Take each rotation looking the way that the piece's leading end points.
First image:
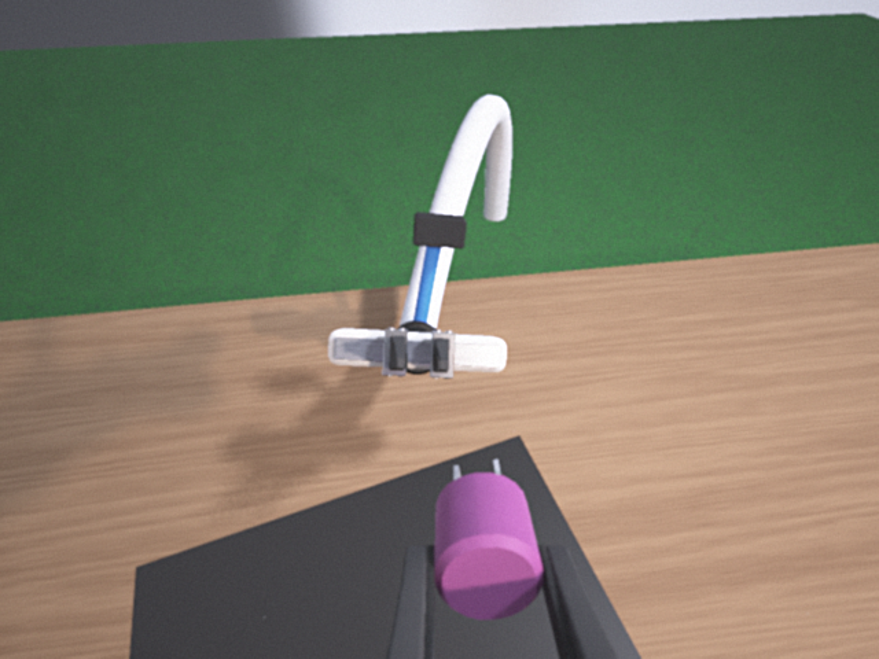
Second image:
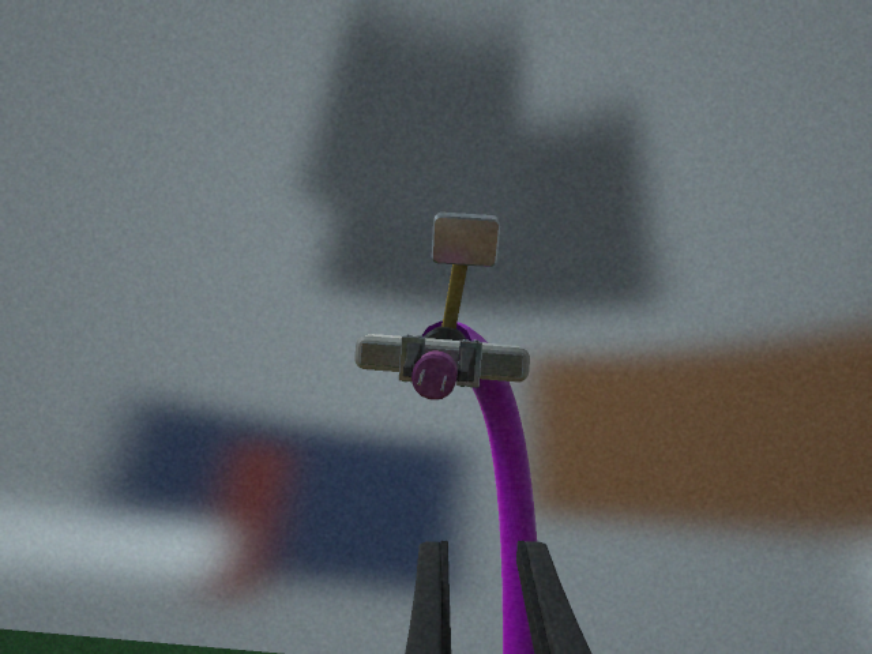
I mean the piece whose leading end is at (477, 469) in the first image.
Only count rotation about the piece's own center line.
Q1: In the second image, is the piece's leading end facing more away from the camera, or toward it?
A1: Toward
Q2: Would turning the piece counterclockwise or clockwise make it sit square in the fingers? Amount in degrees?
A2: Clockwise, 10°
